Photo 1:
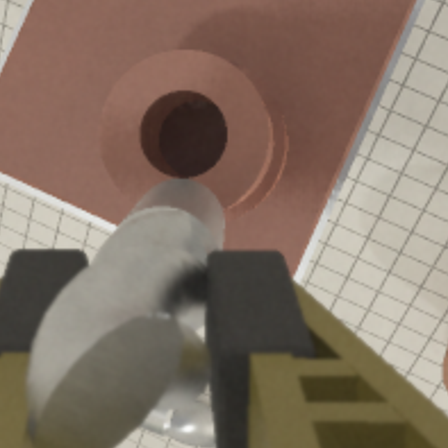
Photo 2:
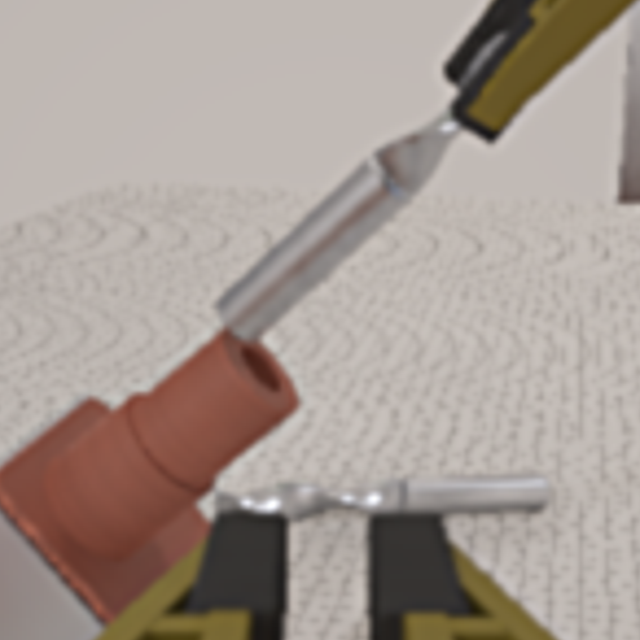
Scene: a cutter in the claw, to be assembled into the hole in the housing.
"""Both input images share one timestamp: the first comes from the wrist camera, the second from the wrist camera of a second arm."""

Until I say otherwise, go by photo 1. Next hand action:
Tilt the cutter's back end 3° left and 4° up in the image, pivoting on its leading end. Shift the cutter 12.9 mm up in the image. Then guide it straight in.
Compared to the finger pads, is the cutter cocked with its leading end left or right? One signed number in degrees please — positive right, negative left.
4
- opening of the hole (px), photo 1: (183, 134)
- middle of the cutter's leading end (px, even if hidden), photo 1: (180, 222)
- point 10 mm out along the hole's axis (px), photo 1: (177, 131)
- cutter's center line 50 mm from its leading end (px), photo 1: (160, 267)
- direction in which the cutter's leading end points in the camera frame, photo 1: [0.06, 0.02, 1.00]
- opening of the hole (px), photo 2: (261, 368)
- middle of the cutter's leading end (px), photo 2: (234, 323)
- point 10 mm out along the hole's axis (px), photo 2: (293, 342)
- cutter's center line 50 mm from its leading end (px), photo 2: (395, 173)
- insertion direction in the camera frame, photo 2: [-0.74, 0.61, 0.29]
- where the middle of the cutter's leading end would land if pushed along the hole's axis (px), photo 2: (220, 334)
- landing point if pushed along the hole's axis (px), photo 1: (182, 221)
